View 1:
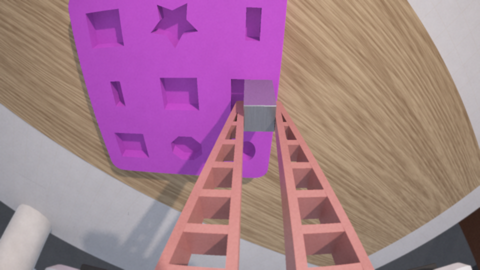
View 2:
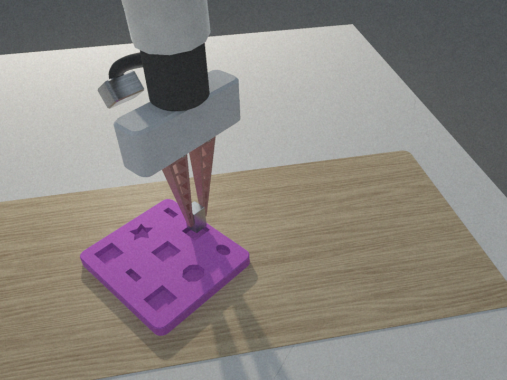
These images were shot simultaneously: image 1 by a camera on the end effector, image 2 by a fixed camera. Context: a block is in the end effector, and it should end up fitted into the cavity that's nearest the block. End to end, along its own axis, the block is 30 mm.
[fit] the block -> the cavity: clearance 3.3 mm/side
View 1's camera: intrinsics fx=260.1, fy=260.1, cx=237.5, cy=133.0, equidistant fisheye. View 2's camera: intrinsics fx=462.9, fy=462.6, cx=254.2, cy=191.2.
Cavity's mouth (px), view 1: [249, 96]
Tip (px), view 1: [258, 91]
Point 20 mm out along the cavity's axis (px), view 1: [249, 114]
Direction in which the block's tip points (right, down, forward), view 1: [0.04, -0.62, 0.79]
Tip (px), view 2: [196, 226]
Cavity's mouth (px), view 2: [195, 230]
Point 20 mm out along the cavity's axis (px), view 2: [193, 217]
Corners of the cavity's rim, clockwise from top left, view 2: [181, 230], [196, 220], [210, 229], [195, 240]
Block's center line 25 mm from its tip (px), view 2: [194, 210]
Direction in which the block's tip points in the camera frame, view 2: [0.02, 0.76, 0.65]
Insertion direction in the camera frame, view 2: [0.02, 0.76, 0.65]
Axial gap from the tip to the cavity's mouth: 0.1 mm
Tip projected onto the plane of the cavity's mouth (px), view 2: [196, 226]
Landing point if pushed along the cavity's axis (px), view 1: [258, 91]

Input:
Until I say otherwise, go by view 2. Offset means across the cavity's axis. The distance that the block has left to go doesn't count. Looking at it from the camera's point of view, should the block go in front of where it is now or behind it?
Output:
front

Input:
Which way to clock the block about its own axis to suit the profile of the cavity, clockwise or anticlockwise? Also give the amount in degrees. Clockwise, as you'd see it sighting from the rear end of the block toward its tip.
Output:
Clockwise, 2°

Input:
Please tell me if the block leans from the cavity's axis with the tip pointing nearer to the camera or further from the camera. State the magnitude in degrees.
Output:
0°

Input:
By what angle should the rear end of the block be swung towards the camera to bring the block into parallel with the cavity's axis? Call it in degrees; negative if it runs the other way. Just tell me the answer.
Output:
0

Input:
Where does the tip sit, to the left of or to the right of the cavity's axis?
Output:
Right
